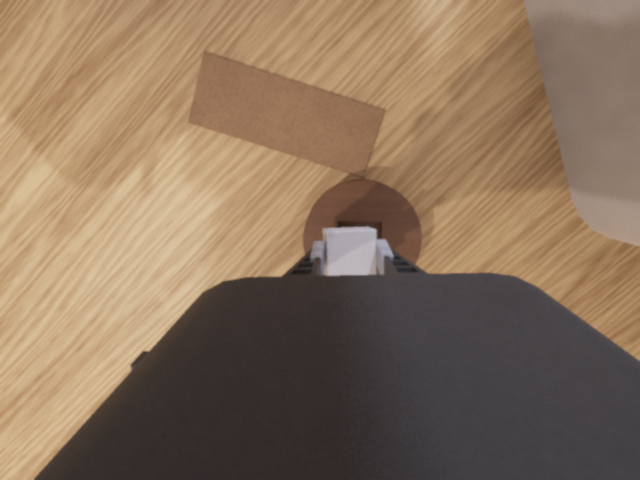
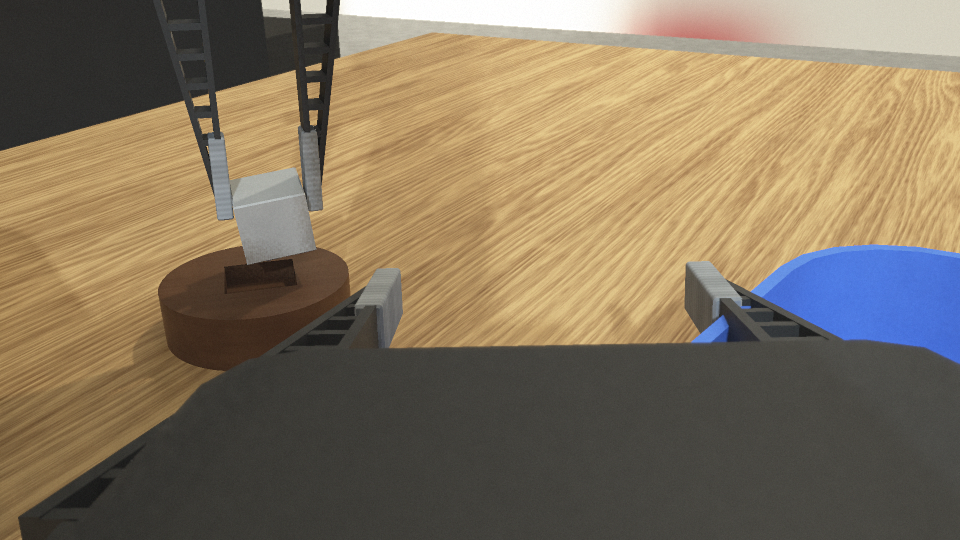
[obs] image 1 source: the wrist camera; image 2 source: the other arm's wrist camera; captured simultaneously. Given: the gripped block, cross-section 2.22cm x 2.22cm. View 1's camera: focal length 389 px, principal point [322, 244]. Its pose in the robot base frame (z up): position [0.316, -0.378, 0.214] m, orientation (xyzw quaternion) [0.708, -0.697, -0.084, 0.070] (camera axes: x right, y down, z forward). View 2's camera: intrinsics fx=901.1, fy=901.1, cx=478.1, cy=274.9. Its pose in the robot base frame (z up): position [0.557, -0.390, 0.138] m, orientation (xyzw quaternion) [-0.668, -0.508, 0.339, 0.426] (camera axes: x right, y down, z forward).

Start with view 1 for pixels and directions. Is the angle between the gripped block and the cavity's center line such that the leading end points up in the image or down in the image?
Down

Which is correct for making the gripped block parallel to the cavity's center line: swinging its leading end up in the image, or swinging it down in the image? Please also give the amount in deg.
6° up

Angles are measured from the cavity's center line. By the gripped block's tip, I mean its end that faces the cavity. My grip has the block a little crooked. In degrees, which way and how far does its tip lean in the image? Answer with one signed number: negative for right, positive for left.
5°

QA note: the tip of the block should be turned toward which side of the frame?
Right

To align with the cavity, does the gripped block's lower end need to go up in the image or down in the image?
Up

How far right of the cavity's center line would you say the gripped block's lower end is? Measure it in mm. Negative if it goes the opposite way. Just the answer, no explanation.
-7

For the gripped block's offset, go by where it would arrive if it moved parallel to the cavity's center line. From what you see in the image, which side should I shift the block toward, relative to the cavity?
The right
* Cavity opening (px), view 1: [359, 243]
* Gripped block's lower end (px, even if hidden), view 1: [345, 250]
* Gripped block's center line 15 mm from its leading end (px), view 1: [350, 254]
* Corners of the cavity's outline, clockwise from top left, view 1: [337, 221], [382, 221], [380, 265], [336, 264]
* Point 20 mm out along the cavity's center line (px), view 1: [362, 252]
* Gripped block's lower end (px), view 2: [278, 243]
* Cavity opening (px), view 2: [259, 275]
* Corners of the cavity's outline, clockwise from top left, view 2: [224, 266], [292, 258], [297, 285], [224, 294]
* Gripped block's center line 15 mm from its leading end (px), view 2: [269, 202]
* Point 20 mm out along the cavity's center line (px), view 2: [252, 219]
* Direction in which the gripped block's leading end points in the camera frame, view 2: [0.08, 0.85, 0.52]
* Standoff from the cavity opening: 10 mm
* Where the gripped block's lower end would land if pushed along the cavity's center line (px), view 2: [281, 271]
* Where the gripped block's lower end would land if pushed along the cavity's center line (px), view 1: [345, 245]

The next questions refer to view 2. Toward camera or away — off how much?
1 mm away from the camera.

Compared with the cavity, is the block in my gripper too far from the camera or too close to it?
It's too far from the camera.

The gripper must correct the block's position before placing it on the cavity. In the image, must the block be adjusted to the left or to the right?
To the left

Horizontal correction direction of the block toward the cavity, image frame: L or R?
L
